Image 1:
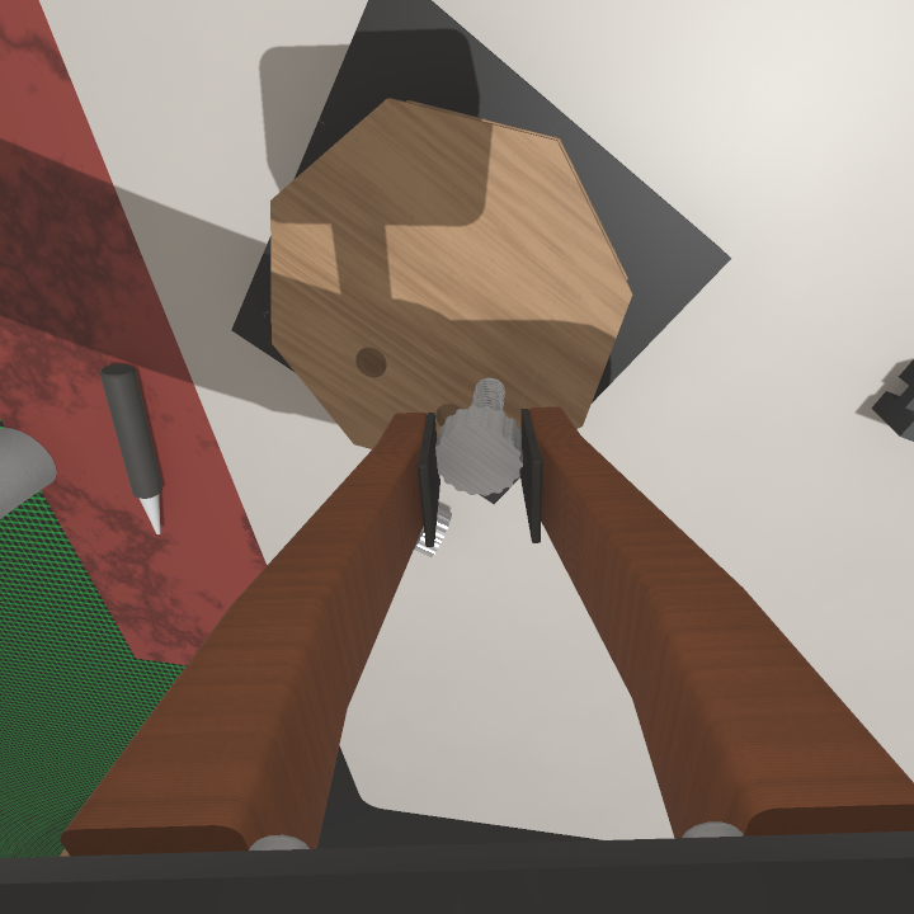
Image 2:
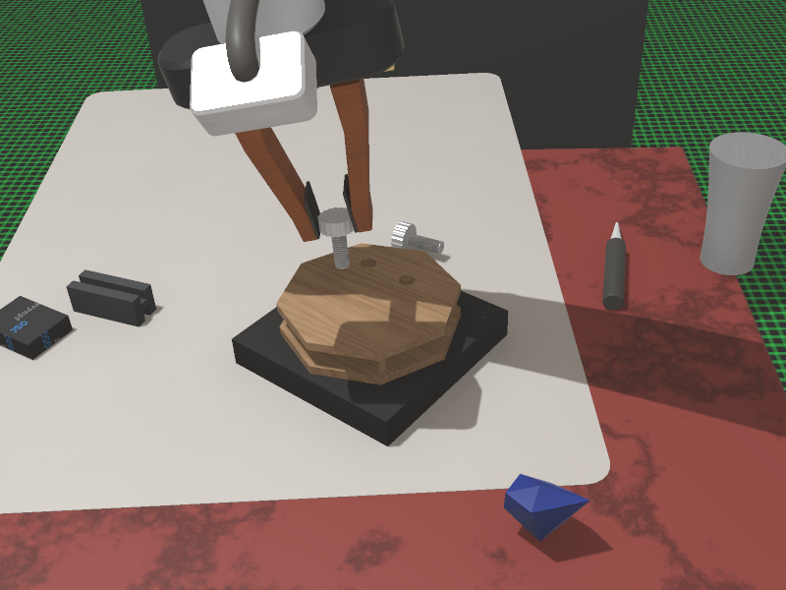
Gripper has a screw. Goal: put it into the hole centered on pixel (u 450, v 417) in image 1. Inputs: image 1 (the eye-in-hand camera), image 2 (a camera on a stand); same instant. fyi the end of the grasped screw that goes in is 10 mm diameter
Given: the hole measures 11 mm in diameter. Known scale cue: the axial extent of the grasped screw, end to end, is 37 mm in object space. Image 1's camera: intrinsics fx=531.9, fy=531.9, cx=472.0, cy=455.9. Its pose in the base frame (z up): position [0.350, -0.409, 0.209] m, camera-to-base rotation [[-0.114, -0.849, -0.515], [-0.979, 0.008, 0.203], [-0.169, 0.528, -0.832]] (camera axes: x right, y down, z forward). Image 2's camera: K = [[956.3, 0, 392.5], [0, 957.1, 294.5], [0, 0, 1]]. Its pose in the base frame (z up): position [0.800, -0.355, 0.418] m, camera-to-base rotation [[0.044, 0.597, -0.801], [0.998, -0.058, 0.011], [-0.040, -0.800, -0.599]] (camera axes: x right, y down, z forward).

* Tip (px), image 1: (490, 390)
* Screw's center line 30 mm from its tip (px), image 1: (480, 446)
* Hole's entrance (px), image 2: (368, 263)
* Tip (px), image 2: (342, 265)
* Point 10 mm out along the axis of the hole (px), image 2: (367, 251)
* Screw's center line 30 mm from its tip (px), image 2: (337, 225)
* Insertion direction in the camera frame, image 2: [0.04, 0.80, 0.60]
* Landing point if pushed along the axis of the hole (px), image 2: (343, 276)
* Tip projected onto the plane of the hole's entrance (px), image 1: (494, 378)
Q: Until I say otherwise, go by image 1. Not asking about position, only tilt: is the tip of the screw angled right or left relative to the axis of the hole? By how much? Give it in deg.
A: Left, 5°
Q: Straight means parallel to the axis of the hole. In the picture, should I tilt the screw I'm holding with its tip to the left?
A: No
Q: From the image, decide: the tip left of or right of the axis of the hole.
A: Right
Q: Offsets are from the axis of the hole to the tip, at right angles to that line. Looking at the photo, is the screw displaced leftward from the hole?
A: No
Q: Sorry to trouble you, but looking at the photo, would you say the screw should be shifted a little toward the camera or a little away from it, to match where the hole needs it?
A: away
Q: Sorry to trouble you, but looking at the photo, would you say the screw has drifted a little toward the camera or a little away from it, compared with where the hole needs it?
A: toward
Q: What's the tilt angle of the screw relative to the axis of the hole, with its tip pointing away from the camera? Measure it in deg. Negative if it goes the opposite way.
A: -5
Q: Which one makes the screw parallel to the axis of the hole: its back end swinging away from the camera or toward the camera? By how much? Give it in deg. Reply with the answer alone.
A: Toward, 5°
